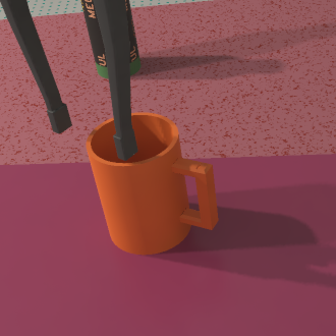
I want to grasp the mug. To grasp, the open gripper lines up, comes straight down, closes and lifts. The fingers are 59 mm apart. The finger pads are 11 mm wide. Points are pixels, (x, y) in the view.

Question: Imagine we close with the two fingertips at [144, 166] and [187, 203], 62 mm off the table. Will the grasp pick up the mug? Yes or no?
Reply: Yes
